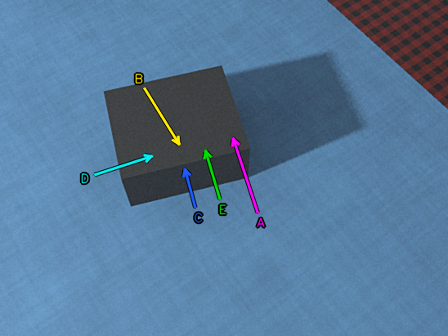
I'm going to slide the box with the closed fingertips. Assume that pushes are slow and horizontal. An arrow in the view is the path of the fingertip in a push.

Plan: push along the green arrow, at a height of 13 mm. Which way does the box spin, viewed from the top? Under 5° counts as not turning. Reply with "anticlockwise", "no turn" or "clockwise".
anticlockwise

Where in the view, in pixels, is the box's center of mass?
(176, 135)

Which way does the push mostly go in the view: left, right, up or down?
up
